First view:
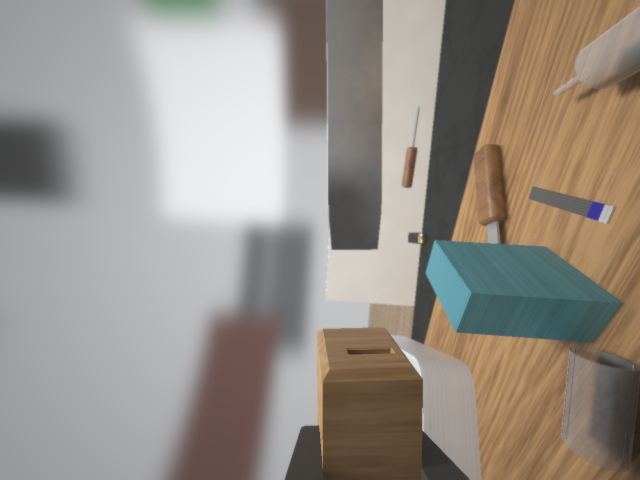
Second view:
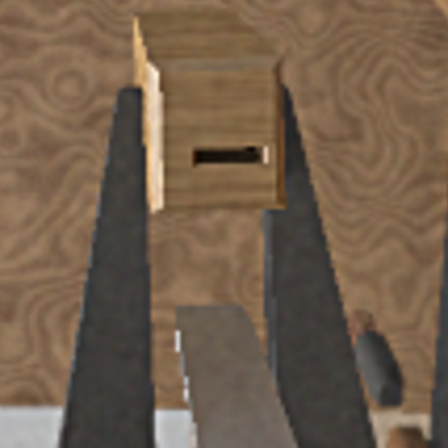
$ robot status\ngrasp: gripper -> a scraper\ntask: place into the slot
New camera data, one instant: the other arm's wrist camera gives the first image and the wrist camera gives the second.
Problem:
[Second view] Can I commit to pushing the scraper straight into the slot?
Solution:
No. Move the scraper 11.1 mm right and 11.7 mm towards the camera. Then guide it straight in.
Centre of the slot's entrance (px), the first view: (370, 350)
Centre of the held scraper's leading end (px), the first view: (354, 249)
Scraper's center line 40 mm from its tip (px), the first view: (354, 45)
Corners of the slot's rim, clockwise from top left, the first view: (347, 348), (390, 347), (393, 352), (349, 353)
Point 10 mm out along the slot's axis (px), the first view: (370, 313)
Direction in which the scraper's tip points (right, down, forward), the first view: [0.01, 1.00, 0.06]
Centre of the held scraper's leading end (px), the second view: (208, 307)
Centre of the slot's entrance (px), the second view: (229, 156)
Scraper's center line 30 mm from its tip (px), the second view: (234, 404)
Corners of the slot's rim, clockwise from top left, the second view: (195, 149), (263, 147), (263, 162), (195, 165)
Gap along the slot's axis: 28.9 mm
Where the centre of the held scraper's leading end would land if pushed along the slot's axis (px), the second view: (191, 242)
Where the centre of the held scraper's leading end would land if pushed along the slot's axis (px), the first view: (354, 386)
